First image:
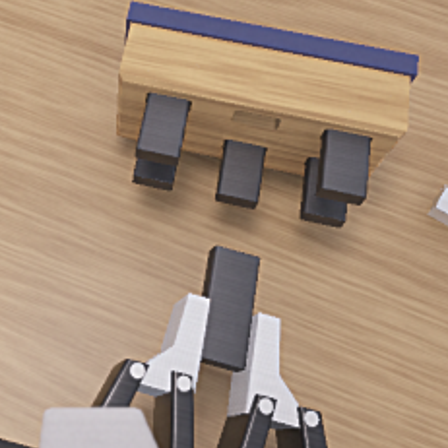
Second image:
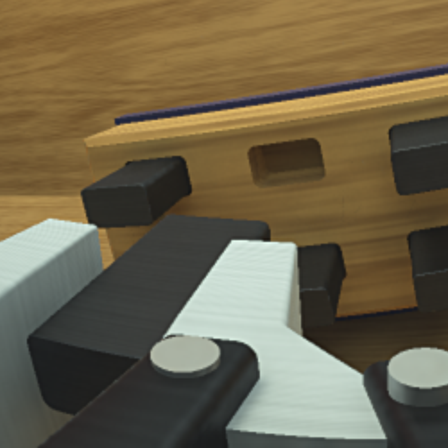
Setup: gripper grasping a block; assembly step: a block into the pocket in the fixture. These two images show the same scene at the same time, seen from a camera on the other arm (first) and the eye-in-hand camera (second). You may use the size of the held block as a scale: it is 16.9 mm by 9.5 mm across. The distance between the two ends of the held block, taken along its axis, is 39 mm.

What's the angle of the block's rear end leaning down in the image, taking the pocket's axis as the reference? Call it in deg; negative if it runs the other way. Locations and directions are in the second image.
0.0
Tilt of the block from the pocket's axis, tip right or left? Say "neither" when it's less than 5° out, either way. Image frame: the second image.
neither
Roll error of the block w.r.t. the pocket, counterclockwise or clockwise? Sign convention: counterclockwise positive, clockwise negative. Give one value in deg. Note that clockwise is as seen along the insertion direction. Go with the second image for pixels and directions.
-9.7
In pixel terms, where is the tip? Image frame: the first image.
(234, 254)
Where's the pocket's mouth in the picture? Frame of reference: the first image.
(256, 120)
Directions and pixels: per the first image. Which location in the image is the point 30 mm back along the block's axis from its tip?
(221, 338)
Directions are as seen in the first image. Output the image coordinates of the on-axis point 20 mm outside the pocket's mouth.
(248, 166)
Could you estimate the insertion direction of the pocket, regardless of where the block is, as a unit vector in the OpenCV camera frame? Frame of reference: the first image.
[0.23, -0.86, 0.46]
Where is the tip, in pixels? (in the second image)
(217, 246)
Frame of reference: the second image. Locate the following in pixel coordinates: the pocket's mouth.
(286, 163)
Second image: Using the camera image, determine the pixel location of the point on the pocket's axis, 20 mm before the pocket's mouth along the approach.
(268, 186)
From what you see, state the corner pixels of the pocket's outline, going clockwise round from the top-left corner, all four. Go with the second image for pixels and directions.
(246, 147), (318, 136), (327, 179), (255, 189)
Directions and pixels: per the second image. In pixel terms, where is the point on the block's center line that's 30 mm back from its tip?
(140, 346)
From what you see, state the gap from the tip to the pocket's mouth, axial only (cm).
5.48 cm
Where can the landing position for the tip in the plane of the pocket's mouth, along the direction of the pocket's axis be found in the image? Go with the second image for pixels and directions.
(283, 160)
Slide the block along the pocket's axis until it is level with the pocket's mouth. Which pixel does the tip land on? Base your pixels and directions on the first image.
(255, 119)
